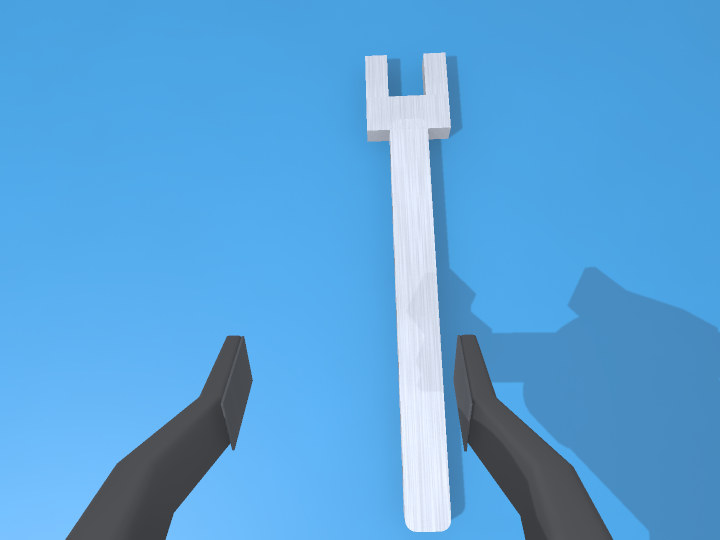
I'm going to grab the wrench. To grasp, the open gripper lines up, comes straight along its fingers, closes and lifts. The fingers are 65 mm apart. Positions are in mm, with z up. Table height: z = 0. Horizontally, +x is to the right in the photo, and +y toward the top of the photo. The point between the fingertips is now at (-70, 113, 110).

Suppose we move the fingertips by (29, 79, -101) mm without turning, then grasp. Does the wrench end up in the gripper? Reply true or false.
true

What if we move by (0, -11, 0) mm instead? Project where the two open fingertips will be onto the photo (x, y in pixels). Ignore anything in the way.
(246, 395) and (456, 395)

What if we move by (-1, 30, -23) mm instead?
(266, 284) and (442, 283)

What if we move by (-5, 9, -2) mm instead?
(235, 332) and (436, 332)

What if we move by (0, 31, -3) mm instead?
(256, 268) and (449, 266)
